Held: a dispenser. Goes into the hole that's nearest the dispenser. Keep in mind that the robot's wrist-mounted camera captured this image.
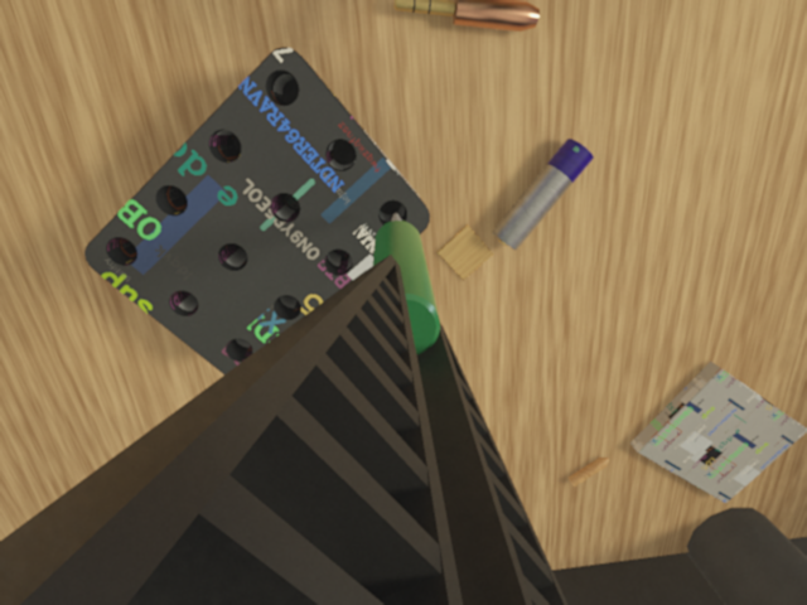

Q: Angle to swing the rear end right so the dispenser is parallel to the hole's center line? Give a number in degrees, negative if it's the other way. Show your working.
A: Tip at (395, 215)
50 mm back along its center line: (398, 253)
If it were straight, that would be at (405, 244)
The difference has a component of 6.6 px left
At about 3.07 px/mm, that's 6.6 / 3.07 = 2.1 mm
Its rear end leans asin(2.1 / 50) = 2° that way, so its tip points right
=> 2
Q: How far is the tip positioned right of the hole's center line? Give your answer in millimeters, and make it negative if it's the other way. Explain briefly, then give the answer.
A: Tip at (395, 215), hole at (392, 214)
Gap along the axis ≈ 16.9 mm
Pushed straight in, it lands at (393, 209)
Its miss has a component of 0.8 px right
Scale that way ≈ 2.14 px/mm
Offset = 0.8 / 2.14 = 0.4 mm
=> 0.4
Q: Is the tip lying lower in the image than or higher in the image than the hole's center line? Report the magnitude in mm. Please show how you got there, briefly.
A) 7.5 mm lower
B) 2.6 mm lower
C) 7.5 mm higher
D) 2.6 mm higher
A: Tip at (395, 215), hole at (392, 214)
Gap along the axis ≈ 16.9 mm
Pushed straight in, it lands at (393, 209)
Its miss has a component of 5.6 px up in the image
Scale that way ≈ 2.15 px/mm
Offset = 5.6 / 2.15 = 2.6 mm
=> D
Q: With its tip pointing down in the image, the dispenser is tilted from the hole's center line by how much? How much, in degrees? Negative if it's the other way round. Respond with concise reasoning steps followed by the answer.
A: Tip at (395, 215)
50 mm back along its center line: (398, 253)
If it were straight, that would be at (405, 244)
The difference has a component of 9.5 px down in the image
At about 3.0 px/mm, that's 9.5 / 3.0 = 3.2 mm
Its rear end leans asin(3.2 / 50) = 4° that way, so its tip points up in the image
=> -4
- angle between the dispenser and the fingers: 3 deg
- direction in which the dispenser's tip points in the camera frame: [-0.04, -0.43, 0.90]
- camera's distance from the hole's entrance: 20.8 cm
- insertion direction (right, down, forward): [-0.08, -0.37, 0.93]
